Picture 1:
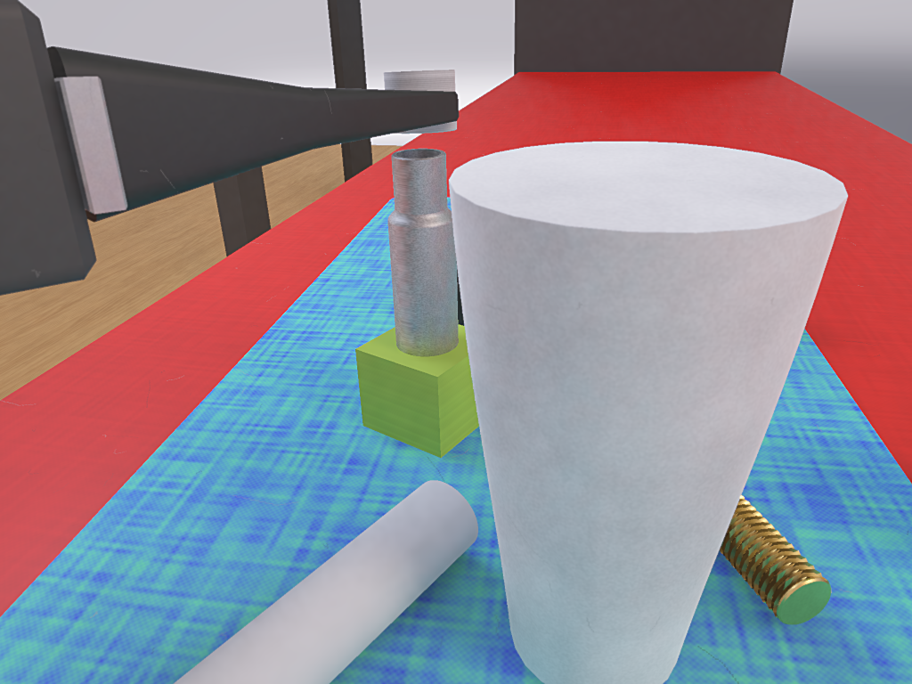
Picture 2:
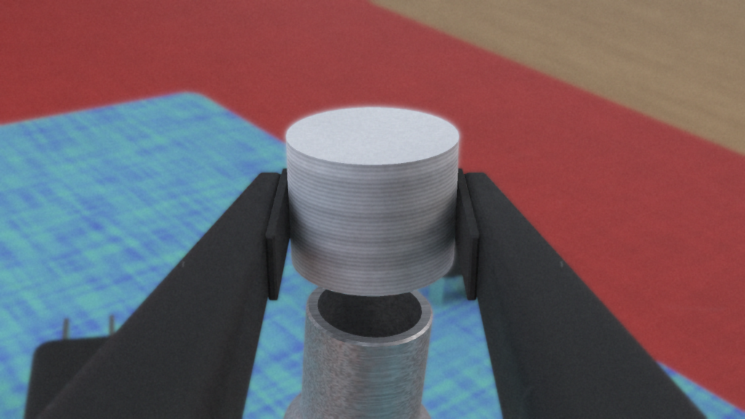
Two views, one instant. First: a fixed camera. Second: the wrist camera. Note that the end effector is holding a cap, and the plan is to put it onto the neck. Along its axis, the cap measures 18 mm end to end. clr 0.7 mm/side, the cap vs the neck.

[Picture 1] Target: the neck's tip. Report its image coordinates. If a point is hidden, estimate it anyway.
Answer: [418, 153]
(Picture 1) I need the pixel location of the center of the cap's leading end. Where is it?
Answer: [422, 130]
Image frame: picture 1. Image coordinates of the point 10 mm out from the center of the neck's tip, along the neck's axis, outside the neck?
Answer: [417, 122]
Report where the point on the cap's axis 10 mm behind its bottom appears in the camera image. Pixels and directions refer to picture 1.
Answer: [420, 98]
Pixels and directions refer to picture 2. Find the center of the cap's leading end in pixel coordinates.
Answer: [372, 256]
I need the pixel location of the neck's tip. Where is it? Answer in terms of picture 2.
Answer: [369, 306]
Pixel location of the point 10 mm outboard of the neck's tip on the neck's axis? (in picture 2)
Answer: [375, 245]
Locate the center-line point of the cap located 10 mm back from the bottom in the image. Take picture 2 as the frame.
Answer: [372, 191]
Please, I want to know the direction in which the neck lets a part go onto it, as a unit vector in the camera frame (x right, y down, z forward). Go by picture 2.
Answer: [-0.08, 0.89, 0.45]
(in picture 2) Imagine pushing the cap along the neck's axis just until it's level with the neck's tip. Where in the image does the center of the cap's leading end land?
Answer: [368, 298]
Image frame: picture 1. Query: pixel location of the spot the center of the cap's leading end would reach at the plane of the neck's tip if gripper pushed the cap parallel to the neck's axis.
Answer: [423, 152]
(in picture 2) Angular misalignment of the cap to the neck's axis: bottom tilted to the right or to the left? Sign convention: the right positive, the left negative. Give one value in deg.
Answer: 5
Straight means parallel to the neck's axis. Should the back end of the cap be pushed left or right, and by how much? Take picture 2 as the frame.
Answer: Right, 5°
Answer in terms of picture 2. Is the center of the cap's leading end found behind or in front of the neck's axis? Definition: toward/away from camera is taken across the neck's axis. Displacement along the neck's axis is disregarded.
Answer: behind
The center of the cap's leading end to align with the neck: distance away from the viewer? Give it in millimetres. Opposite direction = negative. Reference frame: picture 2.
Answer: -2.1
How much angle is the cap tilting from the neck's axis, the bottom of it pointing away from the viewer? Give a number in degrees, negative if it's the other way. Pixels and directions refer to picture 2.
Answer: -3
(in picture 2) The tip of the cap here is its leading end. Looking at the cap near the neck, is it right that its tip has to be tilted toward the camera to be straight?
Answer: No
